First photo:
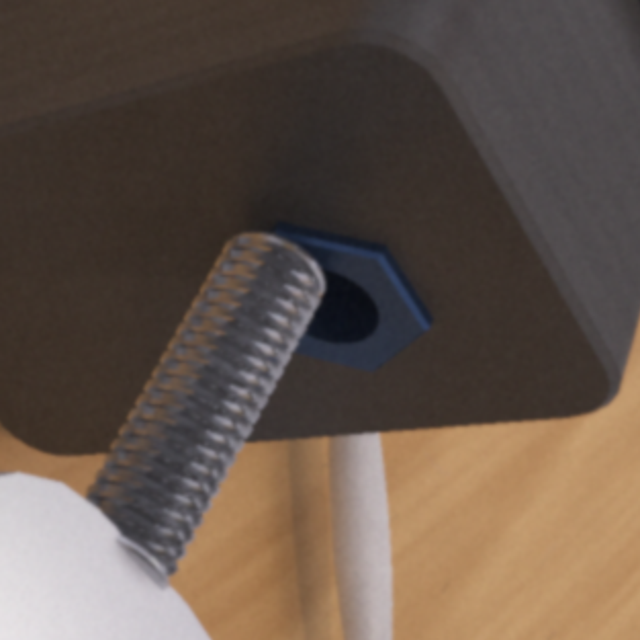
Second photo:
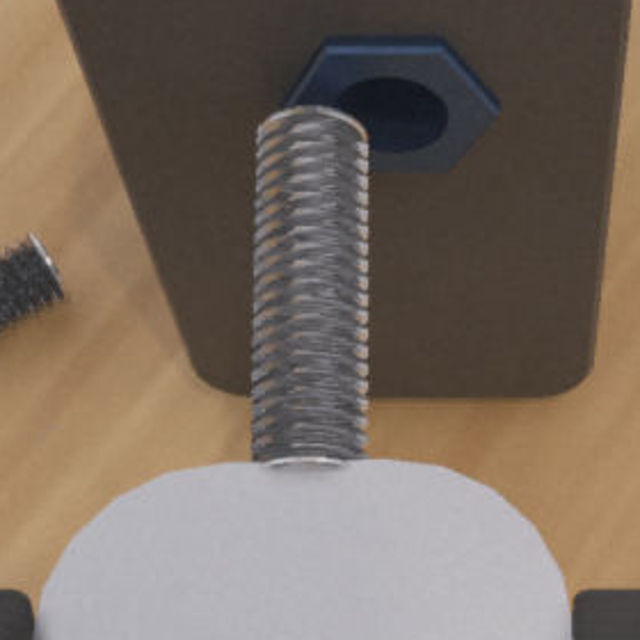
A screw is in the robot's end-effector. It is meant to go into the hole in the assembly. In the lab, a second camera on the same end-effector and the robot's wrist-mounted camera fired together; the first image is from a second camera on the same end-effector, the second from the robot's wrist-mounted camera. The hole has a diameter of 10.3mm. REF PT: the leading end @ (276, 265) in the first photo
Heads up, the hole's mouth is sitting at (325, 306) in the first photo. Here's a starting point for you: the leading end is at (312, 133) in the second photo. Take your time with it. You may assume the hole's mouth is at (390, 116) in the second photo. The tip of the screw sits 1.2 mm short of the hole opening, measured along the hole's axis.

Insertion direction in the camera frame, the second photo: [0.00, -0.91, 0.41]
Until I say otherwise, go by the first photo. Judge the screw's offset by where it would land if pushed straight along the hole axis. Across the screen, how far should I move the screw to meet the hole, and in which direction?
5.5 mm to the right
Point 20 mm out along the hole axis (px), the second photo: (383, 309)
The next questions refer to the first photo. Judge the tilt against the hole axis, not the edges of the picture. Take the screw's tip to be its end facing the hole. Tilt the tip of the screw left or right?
Left
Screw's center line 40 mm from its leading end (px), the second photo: (308, 569)
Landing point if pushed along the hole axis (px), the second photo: (313, 122)
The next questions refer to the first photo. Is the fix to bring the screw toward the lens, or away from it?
Away from the lens, 4.3 mm.
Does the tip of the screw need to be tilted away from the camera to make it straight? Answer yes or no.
yes
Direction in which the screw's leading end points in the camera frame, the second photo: [-0.03, -0.96, 0.29]
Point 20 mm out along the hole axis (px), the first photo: (253, 476)
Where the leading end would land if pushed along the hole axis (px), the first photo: (281, 256)
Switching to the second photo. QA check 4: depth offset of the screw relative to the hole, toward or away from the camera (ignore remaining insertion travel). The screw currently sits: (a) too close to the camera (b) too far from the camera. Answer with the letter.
b
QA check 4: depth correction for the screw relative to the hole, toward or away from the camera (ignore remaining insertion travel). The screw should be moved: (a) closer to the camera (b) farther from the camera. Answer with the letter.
a
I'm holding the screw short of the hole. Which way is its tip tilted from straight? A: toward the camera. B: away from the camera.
A
